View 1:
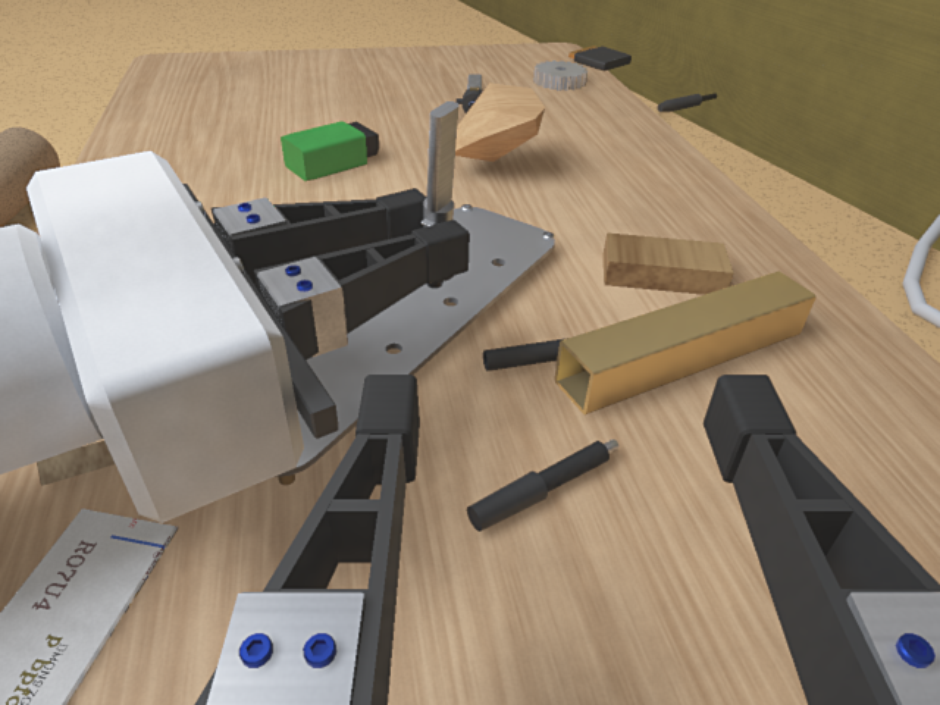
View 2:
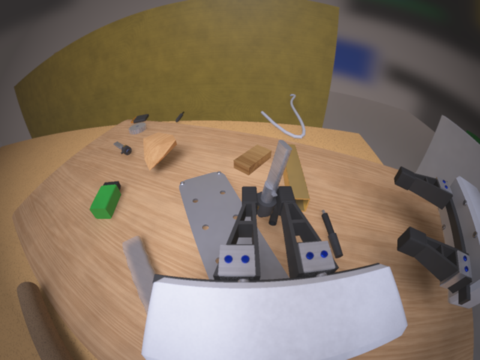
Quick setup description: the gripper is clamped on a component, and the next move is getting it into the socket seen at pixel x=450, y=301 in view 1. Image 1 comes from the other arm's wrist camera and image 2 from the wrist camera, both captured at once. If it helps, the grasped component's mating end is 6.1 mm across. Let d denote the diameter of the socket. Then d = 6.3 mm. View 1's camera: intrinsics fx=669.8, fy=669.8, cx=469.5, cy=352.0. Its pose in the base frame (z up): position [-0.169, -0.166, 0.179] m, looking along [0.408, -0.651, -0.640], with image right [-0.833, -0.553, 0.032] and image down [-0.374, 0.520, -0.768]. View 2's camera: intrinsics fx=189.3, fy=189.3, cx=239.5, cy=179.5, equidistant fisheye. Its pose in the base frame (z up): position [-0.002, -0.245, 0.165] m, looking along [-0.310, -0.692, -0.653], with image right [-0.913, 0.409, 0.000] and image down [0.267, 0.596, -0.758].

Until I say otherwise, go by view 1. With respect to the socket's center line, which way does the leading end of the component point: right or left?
left

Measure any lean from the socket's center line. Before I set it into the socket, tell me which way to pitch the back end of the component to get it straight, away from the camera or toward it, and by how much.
Away from the camera by 8°

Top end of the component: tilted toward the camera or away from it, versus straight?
Toward

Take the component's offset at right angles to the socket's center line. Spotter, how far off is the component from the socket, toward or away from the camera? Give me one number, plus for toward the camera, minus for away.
+27.0 mm

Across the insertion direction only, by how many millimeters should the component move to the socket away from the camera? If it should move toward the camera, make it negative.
+27.0 mm

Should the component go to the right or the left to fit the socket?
It should go to the right.

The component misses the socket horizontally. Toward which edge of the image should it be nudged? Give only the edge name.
right
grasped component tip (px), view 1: (434, 283)
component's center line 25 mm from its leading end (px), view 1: (437, 224)
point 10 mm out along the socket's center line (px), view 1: (451, 281)
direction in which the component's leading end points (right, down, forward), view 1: [-0.08, 0.67, 0.74]
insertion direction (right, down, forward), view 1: [-0.03, 0.77, 0.64]
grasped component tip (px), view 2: (260, 214)
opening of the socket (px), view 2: (236, 216)
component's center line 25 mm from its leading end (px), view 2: (268, 192)
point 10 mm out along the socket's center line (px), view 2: (235, 210)
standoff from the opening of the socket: 27.0 mm
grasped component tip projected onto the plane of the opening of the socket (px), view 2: (258, 233)
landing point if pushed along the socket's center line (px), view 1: (434, 343)

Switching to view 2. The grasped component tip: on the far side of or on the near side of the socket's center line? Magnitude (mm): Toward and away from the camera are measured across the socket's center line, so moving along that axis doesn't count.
17.8 mm to the near side

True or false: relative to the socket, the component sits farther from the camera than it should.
False
